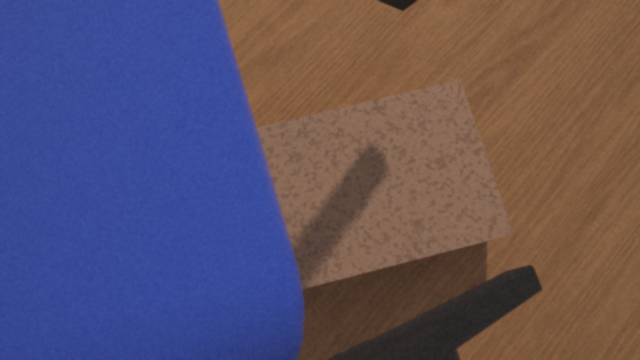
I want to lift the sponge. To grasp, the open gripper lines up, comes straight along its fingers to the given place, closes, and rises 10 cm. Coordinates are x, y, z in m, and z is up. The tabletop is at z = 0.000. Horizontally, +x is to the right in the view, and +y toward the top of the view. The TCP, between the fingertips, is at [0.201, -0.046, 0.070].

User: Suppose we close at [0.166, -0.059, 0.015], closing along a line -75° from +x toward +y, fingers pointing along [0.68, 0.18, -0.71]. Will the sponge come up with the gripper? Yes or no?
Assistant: Yes
